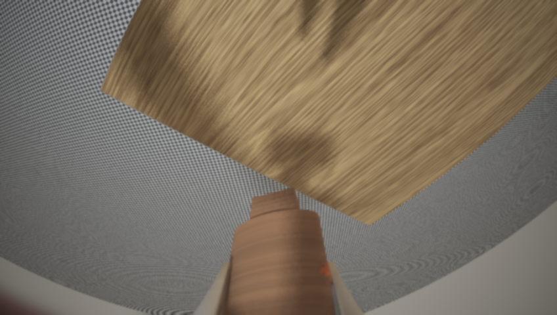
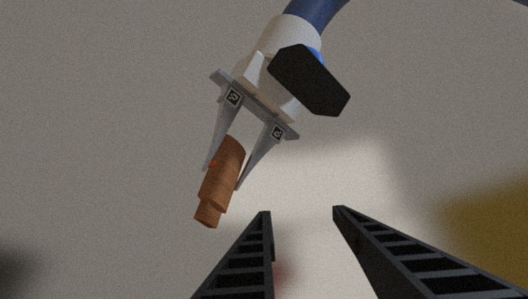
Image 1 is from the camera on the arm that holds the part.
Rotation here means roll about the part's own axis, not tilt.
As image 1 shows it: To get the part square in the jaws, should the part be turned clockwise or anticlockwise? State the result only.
clockwise
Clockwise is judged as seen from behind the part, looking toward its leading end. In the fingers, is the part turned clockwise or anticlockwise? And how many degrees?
17 degrees anticlockwise
